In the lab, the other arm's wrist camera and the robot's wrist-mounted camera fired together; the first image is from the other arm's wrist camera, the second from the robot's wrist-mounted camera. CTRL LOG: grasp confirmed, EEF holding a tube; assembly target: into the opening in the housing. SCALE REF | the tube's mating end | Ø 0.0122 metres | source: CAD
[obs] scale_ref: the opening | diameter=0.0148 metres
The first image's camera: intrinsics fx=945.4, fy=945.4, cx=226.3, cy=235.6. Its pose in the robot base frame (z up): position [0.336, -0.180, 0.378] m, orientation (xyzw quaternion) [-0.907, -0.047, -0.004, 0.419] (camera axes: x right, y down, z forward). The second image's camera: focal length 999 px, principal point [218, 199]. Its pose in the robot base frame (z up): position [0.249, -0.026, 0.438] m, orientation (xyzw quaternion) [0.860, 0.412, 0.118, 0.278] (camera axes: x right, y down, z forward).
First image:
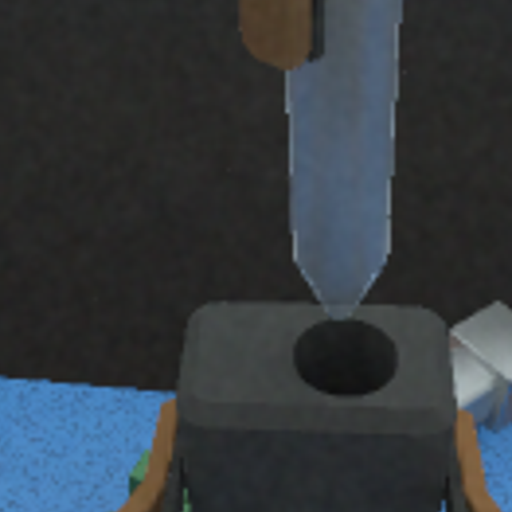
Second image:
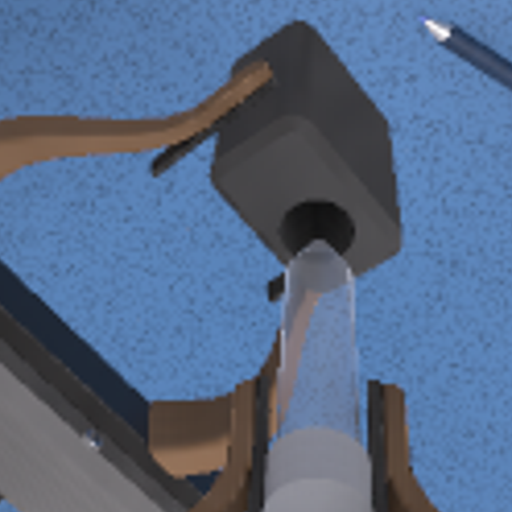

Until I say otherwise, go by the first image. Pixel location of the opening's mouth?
[345, 356]
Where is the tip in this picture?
[339, 312]
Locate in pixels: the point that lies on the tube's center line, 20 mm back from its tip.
[340, 195]
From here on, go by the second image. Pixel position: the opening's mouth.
[316, 231]
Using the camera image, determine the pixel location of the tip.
[318, 246]
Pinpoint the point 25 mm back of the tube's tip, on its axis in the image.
[318, 324]
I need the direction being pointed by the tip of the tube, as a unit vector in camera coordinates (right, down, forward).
[0.09, -0.49, 0.87]
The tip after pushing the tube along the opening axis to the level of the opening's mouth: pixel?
[318, 225]
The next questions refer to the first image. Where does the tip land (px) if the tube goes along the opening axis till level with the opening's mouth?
[338, 349]
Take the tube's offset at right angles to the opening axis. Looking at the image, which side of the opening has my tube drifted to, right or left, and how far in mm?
Left, 1.0 mm
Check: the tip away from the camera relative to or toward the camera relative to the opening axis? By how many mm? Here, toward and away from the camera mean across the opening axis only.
1.1 mm away
